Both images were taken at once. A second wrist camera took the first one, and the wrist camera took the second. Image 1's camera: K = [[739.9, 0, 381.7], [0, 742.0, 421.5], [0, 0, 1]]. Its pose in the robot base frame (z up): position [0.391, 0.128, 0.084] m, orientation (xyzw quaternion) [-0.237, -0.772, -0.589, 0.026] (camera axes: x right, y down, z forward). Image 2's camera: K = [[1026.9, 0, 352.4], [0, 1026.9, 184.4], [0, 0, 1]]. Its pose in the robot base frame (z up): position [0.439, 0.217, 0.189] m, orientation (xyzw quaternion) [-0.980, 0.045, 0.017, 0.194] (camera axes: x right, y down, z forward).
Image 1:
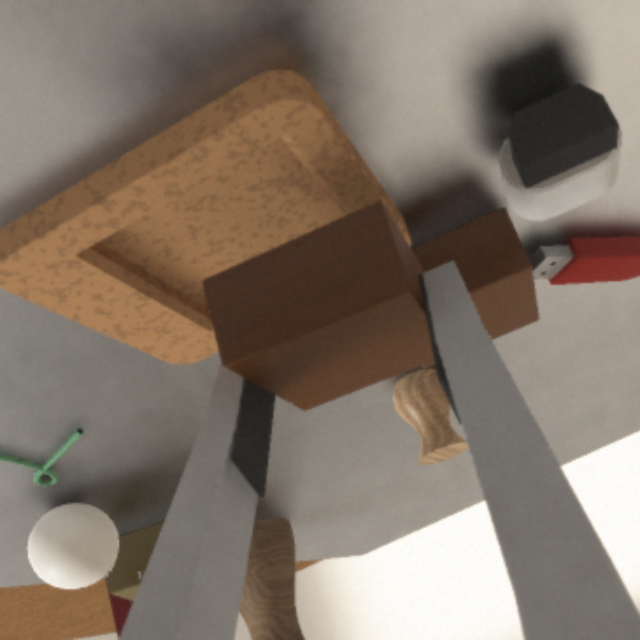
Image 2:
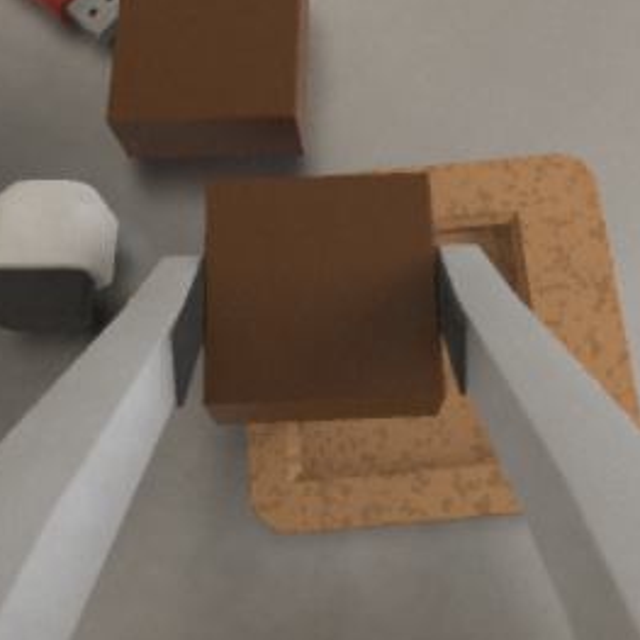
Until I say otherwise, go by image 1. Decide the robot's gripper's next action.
Tilt the held piece's back end 3 deg to the right, pivoting on its leading end. Twist it 2 deg anticlockwise, as seen from its back end. Shift the held piece 16 mm to the left. Then push it straight in.
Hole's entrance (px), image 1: (242, 249)
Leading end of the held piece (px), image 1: (325, 278)
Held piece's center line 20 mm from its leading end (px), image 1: (349, 359)
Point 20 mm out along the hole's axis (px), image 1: (266, 325)
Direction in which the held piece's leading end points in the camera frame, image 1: [-0.28, -0.92, 0.29]
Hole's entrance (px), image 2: (408, 340)
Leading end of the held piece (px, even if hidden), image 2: (324, 314)
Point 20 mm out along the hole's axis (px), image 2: (408, 314)
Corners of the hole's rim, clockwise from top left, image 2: (285, 240), (509, 219), (543, 449), (298, 471)
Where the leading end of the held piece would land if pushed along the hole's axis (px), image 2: (329, 333)
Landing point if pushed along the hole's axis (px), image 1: (306, 223)
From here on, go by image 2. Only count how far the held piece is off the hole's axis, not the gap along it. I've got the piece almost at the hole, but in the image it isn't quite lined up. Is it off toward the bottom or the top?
top
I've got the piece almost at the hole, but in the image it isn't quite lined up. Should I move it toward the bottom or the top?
bottom
